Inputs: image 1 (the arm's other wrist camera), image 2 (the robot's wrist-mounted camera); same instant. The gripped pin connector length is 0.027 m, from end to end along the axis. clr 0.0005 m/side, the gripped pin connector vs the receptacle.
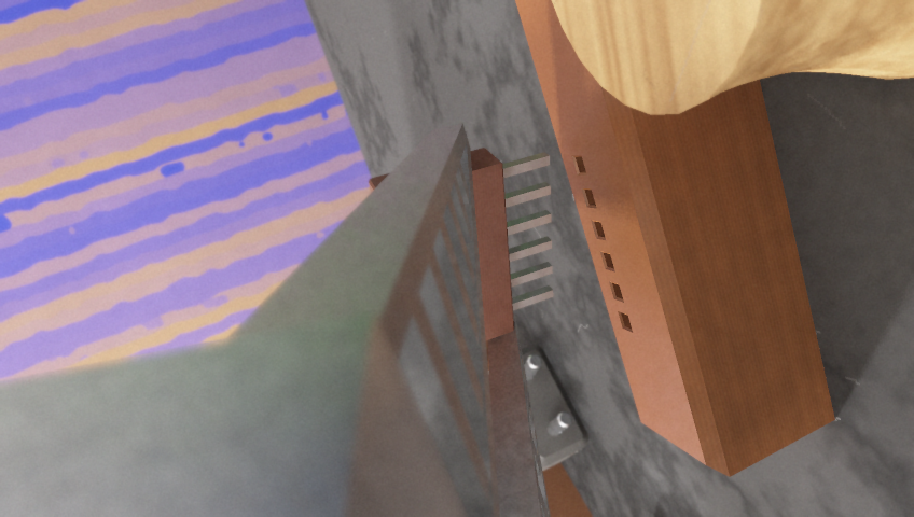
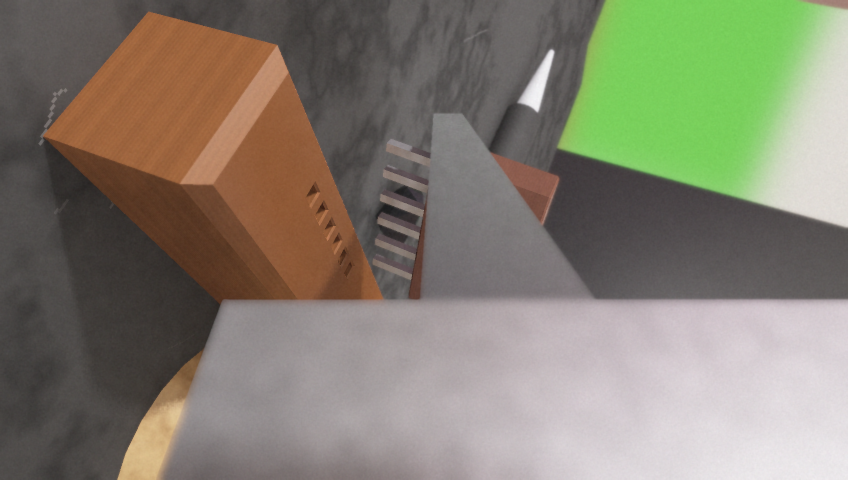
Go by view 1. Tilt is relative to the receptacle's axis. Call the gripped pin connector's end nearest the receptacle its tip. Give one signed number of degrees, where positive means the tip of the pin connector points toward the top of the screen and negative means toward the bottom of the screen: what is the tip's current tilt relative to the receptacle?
-4
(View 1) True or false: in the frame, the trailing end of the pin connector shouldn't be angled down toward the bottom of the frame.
False
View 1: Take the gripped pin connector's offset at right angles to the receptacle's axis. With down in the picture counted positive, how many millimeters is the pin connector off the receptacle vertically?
-5.6 mm
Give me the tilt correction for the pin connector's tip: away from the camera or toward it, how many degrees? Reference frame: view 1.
Toward the camera, 2°
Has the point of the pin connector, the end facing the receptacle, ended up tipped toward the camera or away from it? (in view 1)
Away from it
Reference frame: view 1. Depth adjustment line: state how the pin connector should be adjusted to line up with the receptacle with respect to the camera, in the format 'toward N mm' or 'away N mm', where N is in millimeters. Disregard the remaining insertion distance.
toward 8.3 mm
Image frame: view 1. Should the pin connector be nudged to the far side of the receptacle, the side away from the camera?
No
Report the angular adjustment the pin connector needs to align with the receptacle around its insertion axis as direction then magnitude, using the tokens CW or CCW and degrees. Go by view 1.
CCW 24
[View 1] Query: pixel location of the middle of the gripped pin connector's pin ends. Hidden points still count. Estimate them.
[549, 229]
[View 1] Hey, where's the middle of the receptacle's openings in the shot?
[602, 245]
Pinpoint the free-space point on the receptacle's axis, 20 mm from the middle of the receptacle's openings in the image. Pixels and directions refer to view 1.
[484, 296]
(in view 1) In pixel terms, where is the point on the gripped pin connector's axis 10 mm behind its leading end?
[493, 247]
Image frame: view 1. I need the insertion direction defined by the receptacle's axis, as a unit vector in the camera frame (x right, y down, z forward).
[0.90, -0.37, 0.22]
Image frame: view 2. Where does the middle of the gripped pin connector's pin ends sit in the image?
[380, 206]
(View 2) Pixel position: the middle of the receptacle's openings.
[333, 236]
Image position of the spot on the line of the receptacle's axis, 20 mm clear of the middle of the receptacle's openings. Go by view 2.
[445, 275]
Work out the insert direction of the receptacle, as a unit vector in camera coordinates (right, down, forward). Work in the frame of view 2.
[-0.91, -0.31, 0.27]
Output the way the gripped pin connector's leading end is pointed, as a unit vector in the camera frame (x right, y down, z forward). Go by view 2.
[-0.91, -0.36, 0.20]
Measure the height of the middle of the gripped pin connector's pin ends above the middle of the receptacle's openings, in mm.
3.6
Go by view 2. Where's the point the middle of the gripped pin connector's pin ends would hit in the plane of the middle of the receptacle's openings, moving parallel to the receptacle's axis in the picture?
[362, 200]
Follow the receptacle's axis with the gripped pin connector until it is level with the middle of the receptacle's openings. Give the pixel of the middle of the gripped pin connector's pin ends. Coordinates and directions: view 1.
[568, 221]
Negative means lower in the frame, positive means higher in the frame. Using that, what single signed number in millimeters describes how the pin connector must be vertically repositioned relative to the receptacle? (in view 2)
-7.3 mm
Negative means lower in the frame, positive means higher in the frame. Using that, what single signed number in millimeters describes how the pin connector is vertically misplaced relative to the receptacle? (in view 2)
+7.3 mm
